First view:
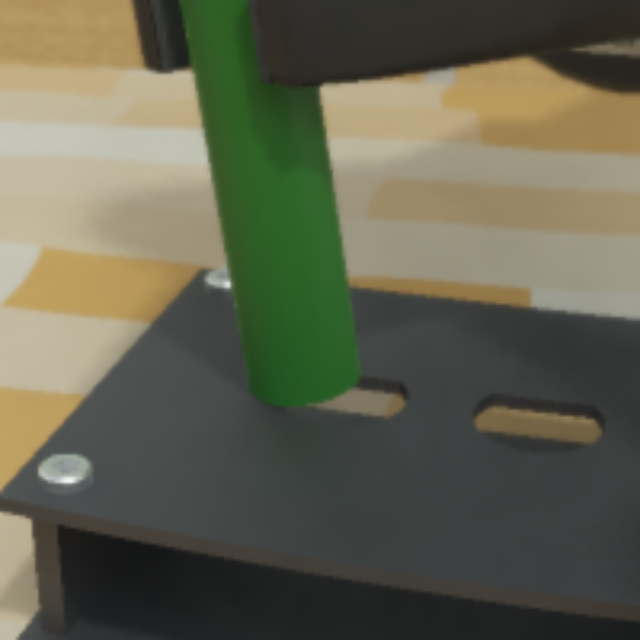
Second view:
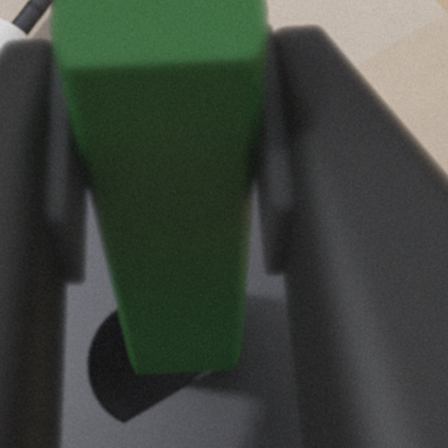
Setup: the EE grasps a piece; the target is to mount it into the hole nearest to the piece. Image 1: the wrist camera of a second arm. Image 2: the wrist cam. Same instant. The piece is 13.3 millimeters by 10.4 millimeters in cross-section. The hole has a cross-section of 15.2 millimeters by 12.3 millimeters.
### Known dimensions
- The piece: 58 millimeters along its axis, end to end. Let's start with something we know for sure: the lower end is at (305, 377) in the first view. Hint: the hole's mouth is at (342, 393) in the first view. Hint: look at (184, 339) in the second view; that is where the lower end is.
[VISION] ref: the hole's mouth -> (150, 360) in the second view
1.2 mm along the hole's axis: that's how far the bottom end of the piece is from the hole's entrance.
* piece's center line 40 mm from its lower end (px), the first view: (251, 48)
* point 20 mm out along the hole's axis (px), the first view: (347, 233)
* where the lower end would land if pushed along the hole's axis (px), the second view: (185, 342)
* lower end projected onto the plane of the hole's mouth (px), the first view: (304, 386)
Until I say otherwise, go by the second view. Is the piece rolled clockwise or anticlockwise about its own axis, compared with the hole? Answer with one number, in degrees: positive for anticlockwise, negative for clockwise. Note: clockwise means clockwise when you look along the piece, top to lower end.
-26
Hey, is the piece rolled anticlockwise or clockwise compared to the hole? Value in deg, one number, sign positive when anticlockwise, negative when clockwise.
-26
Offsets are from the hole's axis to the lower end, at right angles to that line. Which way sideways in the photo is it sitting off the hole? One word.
right
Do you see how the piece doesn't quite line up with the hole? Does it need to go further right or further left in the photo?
It needs to go further left.
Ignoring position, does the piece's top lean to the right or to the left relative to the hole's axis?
right
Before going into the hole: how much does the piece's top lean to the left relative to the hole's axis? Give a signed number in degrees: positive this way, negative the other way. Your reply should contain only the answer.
-6
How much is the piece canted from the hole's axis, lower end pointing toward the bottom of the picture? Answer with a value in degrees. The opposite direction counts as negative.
7
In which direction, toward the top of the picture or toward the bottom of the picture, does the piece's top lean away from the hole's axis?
up
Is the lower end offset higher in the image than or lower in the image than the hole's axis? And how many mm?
higher, 2.0 mm
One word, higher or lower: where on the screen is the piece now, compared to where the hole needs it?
higher
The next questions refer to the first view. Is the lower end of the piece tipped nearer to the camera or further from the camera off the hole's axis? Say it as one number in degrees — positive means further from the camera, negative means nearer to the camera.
1
